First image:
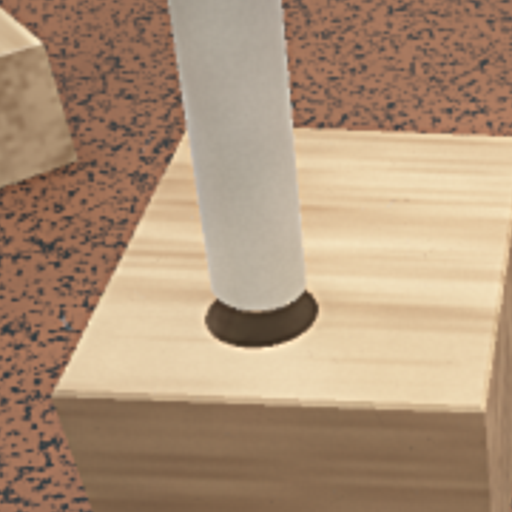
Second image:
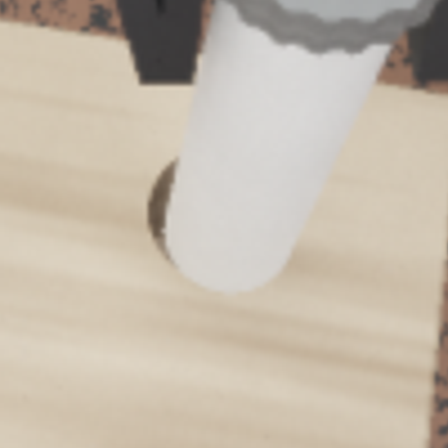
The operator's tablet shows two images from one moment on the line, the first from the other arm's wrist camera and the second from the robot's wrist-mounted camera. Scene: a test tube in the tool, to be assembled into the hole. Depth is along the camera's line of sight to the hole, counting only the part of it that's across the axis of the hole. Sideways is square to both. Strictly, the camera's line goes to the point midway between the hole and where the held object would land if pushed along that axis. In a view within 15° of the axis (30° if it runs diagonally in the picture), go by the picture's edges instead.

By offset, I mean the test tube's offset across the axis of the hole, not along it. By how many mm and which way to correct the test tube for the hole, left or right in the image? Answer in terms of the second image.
1.8 mm left
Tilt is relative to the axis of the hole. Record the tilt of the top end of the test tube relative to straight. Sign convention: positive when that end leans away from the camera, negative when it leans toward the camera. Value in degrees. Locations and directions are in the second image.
-2°
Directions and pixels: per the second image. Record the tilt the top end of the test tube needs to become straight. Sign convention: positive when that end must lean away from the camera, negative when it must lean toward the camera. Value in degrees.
2°
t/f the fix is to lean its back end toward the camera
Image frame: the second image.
false
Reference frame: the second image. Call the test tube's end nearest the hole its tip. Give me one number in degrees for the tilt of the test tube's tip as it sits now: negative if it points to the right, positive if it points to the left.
-3°
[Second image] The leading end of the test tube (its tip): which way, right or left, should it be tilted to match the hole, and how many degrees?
Left, 3°
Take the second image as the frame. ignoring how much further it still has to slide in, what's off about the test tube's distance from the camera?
it's too close
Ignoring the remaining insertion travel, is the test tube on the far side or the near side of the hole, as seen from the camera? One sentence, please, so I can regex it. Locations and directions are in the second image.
It is on the near side.
